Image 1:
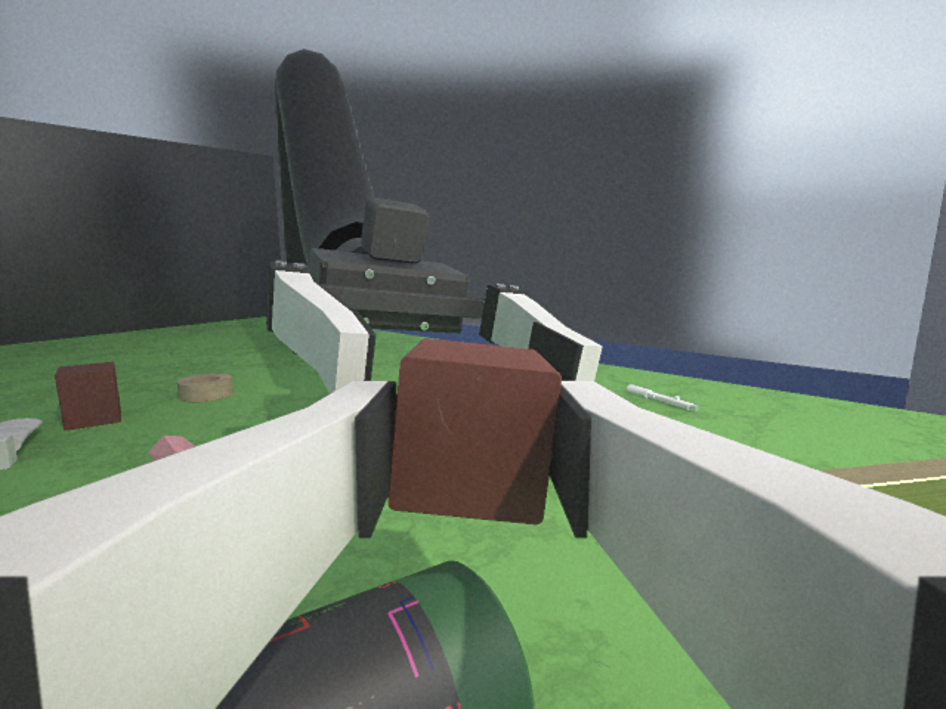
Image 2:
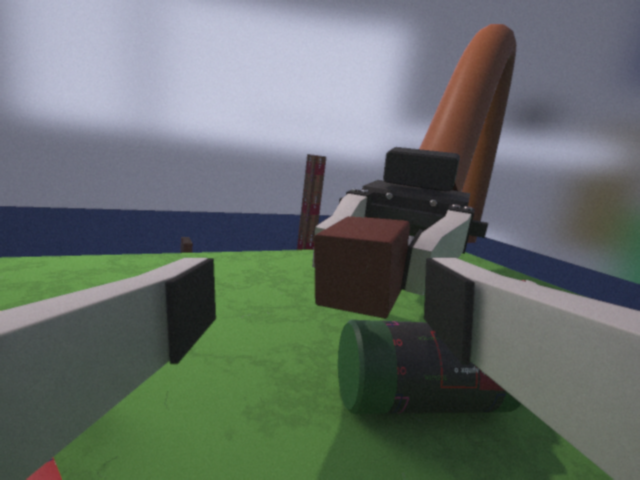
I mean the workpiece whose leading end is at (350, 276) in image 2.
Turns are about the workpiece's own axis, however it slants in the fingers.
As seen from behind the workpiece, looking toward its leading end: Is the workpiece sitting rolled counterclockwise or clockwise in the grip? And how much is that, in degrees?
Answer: Clockwise, 6.0 deg
